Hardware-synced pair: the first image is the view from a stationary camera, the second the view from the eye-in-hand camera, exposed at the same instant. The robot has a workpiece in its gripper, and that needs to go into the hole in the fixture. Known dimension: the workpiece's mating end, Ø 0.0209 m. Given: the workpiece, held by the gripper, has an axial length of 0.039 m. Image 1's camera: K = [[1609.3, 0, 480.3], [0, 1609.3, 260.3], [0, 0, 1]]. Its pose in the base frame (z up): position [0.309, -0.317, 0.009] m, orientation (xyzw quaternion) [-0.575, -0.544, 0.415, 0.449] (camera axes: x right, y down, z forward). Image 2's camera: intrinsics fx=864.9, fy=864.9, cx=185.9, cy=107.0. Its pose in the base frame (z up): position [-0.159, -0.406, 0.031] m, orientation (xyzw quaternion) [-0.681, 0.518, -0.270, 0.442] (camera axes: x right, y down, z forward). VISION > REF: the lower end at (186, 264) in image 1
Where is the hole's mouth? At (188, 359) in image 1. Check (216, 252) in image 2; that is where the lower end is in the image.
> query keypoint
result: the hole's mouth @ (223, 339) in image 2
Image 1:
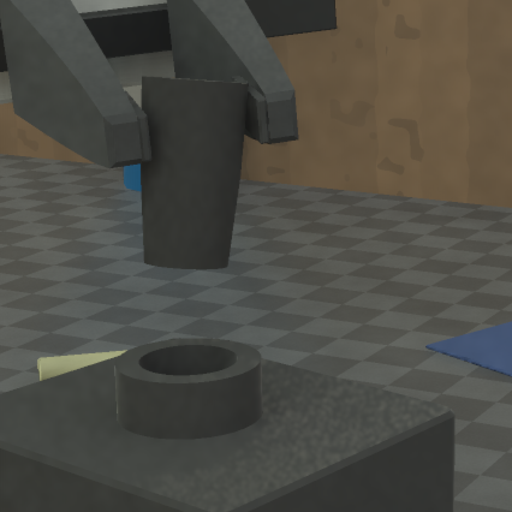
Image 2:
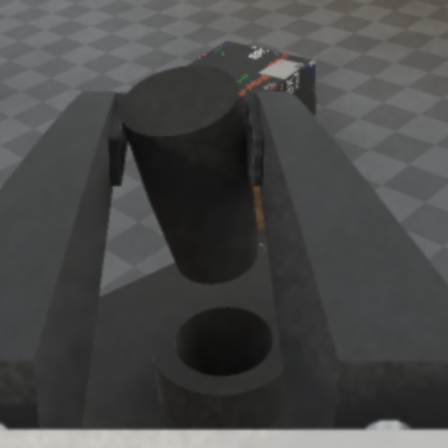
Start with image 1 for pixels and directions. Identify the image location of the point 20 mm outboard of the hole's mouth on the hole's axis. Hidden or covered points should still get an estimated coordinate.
(185, 270)
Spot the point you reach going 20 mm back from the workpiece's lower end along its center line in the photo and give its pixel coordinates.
(190, 169)
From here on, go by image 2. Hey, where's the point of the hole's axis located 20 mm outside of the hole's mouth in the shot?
(216, 266)
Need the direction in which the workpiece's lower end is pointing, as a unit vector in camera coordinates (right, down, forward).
[0.20, 0.81, 0.55]
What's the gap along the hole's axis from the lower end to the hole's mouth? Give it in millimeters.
21.9 mm
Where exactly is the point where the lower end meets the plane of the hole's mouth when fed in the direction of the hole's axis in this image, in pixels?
(224, 333)
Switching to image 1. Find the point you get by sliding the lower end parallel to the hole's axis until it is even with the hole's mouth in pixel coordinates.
(189, 362)
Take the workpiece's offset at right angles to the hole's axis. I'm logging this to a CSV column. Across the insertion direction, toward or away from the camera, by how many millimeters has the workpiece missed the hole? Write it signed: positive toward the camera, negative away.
1.9
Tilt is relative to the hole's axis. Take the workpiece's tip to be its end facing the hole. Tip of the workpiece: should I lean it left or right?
Right.
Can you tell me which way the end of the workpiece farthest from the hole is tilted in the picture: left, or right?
Right
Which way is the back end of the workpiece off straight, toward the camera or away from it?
Away from the camera, by 8°.
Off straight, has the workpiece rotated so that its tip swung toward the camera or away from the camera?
Toward the camera
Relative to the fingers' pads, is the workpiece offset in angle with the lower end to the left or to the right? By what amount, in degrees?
11 degrees left
